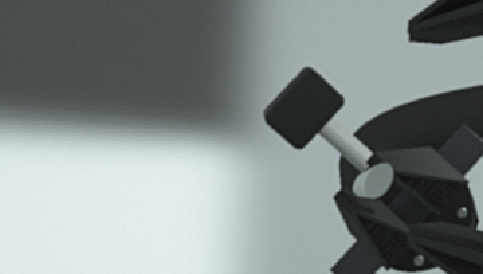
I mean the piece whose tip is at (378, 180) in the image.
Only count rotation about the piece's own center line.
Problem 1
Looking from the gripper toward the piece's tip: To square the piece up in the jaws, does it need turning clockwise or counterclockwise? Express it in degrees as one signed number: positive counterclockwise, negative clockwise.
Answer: 10.8
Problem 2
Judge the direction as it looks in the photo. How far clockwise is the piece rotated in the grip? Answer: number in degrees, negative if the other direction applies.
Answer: -10.8
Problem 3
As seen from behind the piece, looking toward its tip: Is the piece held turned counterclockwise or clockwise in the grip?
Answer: Clockwise
